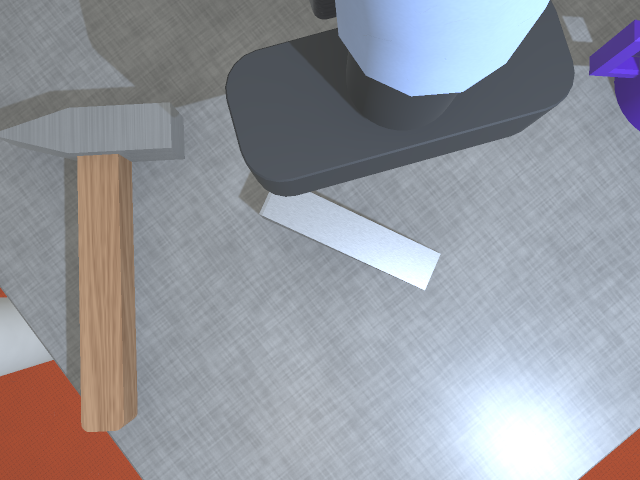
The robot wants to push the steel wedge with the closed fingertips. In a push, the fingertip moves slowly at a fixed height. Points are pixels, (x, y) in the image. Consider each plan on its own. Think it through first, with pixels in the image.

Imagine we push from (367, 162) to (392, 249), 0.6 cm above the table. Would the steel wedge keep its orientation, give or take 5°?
Center of mass: (331, 225)
Looking along the push, its line passes 3.4 cm left of the center of mass.
Pushing on the left turns it clockwise.
Answer: No

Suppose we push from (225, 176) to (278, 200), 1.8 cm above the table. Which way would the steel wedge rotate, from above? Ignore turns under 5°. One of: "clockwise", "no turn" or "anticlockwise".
Center of mass: (331, 225)
The line of the push goes through the center of mass.
That leaves almost no lever to turn it.
Answer: no turn

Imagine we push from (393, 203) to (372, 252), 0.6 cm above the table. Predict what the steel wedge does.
Center of mass: (331, 225)
Looking along the push, its line passes 3.1 cm left of the center of mass.
Pushing on the left turns it clockwise.
Answer: It slides, and turns clockwise by about 25° (seen from above).

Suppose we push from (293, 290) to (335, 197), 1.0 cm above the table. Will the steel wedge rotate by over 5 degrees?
Center of mass: (331, 225)
Looking along the push, its line passes 0.5 cm left of the center of mass.
Pushing on the left turns it clockwise.
Answer: Yes.

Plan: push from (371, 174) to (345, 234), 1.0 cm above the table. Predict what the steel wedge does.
Center of mass: (331, 225)
Looking along the push, its line passes 1.0 cm left of the center of mass.
Pushing on the left turns it clockwise.
Answer: It slides, and turns clockwise by about 25° (seen from above).

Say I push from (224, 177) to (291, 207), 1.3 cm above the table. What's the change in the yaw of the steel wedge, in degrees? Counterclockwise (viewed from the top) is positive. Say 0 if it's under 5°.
Center of mass: (331, 225)
The line of the push goes through the center of mass.
That leaves almost no lever to turn it.
Answer: 0
